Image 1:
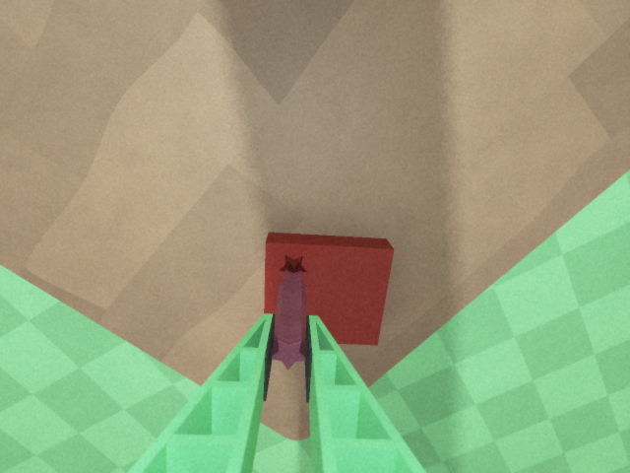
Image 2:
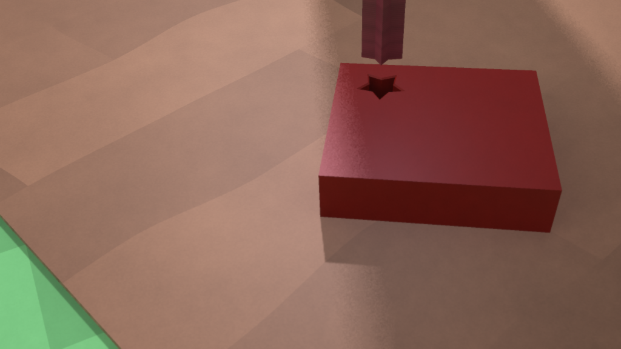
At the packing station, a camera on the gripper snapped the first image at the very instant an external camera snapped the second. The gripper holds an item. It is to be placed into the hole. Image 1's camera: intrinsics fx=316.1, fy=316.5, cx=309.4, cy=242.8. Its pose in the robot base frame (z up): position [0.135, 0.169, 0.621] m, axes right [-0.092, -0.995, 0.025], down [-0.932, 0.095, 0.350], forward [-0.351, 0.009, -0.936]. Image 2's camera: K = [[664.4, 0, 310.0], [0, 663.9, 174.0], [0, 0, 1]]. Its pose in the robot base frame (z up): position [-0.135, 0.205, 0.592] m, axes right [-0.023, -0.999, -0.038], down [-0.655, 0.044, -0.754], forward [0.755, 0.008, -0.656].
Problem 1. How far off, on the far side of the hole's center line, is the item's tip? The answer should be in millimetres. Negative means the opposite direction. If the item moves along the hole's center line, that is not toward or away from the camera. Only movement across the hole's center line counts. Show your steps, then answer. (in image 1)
Image 1: tip at (292, 279), hole at (293, 267)
Image 2: tip at (382, 55), hole at (381, 85)
Let g be the gap along the axis, d the offset away from image 1's camera, and s the offset to the right in image 1
s ≈ 0.0 mm
In image 1 it looks 6.4 mm out along the axis: 0.42 g + 0.91 d = 6.4
In image 2 it looks 10.2 mm out along the axis: 0.83 g - 0.55 d - 0.02 s = 10.2
Solving: g = 13.0 mm, d = 1.0 mm
So: 1.0
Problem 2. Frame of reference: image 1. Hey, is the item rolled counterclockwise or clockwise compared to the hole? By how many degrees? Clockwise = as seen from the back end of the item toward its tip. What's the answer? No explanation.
0 deg
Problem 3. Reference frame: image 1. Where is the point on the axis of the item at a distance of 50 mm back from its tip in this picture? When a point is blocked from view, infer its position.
(289, 341)
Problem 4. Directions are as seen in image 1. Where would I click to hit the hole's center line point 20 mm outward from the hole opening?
(292, 284)
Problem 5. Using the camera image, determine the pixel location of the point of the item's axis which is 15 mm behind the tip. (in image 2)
(383, 14)
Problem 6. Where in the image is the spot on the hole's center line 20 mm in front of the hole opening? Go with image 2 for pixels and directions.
(382, 34)
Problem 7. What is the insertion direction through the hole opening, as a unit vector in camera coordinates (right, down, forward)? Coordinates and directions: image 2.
[0.04, 0.75, 0.66]
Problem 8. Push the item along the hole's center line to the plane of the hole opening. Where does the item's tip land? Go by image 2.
(380, 87)
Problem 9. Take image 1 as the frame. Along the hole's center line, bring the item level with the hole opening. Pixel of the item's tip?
(293, 269)
